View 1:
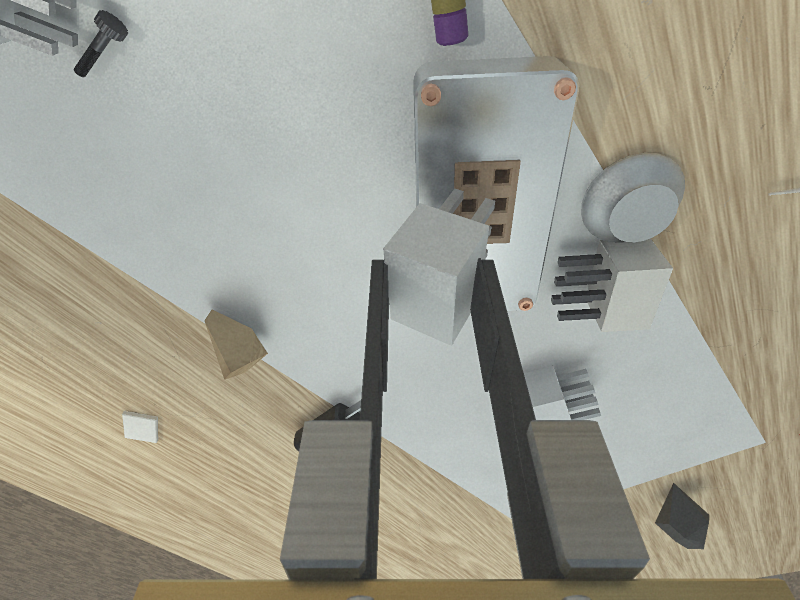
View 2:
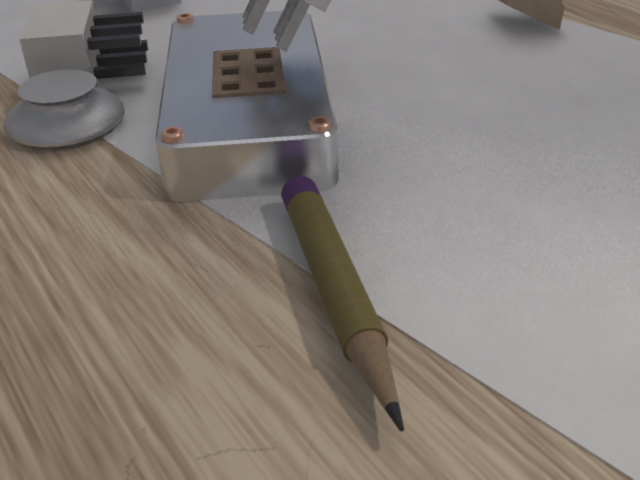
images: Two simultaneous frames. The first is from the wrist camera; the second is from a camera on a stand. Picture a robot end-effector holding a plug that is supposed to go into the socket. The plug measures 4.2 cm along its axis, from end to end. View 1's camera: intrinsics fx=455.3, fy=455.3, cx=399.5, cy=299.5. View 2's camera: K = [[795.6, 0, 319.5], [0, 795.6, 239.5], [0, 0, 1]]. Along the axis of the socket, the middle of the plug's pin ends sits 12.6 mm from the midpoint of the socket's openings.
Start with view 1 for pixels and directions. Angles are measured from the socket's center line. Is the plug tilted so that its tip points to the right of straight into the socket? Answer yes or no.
yes

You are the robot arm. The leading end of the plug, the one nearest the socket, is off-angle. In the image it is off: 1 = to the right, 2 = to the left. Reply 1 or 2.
1

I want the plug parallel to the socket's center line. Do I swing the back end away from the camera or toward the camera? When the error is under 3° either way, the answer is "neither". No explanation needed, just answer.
neither

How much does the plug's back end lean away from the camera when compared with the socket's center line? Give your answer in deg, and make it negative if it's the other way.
1

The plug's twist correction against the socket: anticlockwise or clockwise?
The twist correction is anticlockwise.
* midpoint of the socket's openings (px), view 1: (484, 206)
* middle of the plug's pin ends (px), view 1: (471, 223)
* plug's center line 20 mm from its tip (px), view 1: (448, 258)
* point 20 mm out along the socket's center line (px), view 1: (491, 233)
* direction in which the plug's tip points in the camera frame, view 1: [0.50, -0.69, 0.52]
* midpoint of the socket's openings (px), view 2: (247, 69)
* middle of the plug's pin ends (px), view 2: (263, 33)
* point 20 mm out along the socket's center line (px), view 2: (242, 13)
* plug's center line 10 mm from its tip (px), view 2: (276, 6)
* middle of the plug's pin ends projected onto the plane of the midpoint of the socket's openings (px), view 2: (266, 67)
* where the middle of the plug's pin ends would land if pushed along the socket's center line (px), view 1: (467, 207)
